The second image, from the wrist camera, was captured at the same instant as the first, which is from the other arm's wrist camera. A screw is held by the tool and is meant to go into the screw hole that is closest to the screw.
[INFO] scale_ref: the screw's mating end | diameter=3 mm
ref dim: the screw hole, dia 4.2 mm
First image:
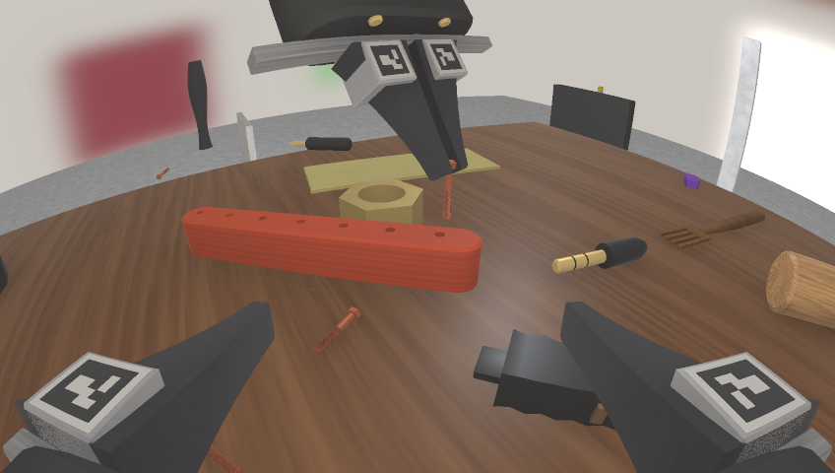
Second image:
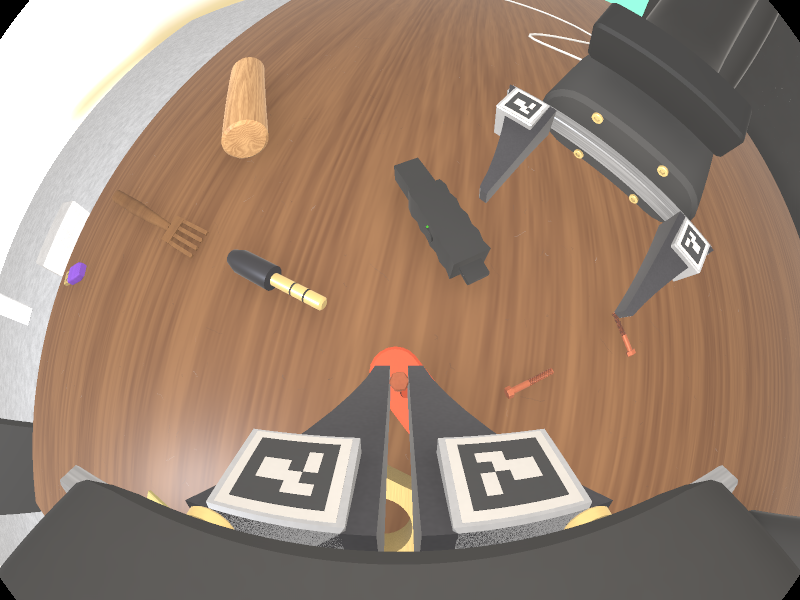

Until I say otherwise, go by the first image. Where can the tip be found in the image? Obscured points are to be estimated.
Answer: (446, 217)

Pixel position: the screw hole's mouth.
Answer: (439, 234)

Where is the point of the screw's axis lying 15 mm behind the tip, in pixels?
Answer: (448, 183)

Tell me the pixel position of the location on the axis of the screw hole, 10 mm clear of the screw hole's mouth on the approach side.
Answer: (440, 212)

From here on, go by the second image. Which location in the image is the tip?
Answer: (398, 387)

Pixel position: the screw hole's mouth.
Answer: (406, 392)

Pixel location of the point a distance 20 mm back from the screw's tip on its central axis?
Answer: (399, 382)

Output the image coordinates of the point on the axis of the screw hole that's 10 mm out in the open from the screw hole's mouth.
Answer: (405, 391)

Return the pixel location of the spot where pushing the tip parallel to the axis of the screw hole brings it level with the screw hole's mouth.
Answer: (399, 388)

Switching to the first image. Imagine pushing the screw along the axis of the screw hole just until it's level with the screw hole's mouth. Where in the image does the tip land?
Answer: (446, 234)

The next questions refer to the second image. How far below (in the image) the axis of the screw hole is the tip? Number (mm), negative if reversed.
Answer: -1.4

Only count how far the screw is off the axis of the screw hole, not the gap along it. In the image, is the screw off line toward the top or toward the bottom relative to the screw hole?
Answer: Toward the top

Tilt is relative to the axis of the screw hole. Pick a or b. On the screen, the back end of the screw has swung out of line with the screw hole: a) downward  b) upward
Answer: b

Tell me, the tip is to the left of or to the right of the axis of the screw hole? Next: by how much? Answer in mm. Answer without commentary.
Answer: Left, 2.2 mm

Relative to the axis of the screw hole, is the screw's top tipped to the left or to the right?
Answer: Right

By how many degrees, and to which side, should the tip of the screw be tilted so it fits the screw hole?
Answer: 2° to the right
